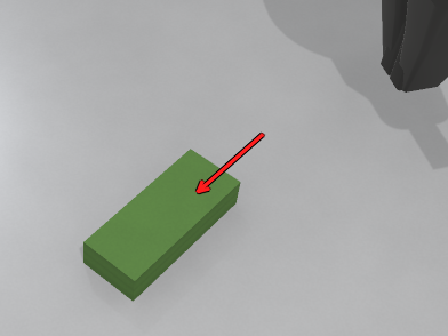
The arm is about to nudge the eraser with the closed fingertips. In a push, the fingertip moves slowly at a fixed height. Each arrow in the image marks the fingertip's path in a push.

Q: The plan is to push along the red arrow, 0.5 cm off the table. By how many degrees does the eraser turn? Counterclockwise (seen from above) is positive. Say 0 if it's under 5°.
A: 0
